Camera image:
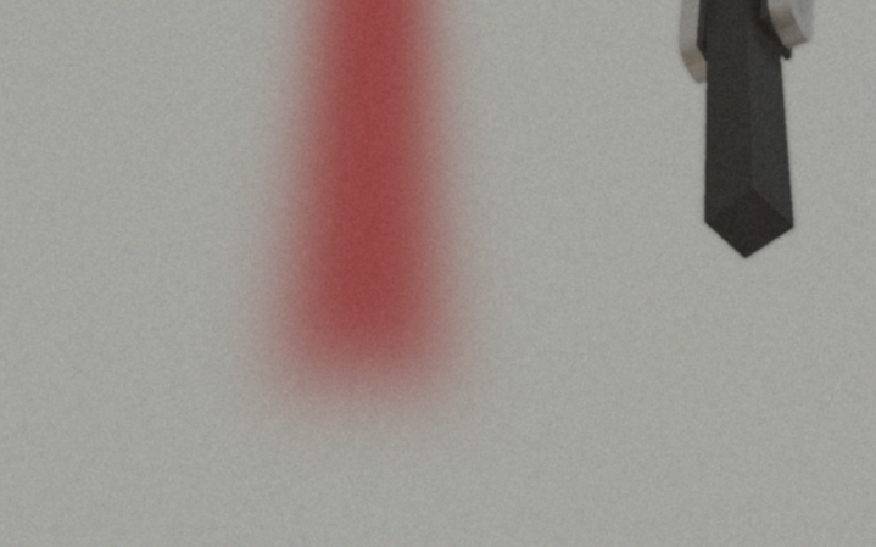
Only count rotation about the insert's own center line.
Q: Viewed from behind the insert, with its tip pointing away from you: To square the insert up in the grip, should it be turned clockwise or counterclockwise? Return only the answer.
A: counterclockwise
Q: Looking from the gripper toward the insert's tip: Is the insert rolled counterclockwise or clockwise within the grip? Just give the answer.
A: clockwise
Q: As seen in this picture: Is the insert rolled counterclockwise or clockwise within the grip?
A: counterclockwise
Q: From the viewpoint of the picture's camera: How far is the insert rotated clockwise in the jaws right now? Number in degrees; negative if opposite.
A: -15
